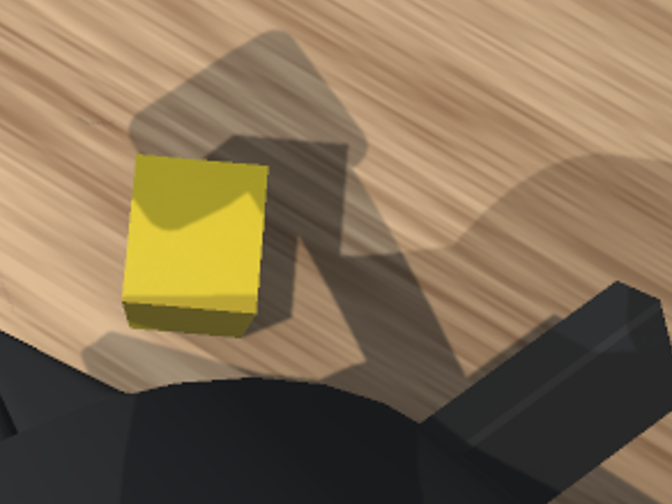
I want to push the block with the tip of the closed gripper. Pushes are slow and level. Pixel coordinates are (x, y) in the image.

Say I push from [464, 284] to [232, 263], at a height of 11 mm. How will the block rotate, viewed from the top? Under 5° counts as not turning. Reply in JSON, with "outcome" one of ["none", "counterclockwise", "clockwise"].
{"outcome": "none"}
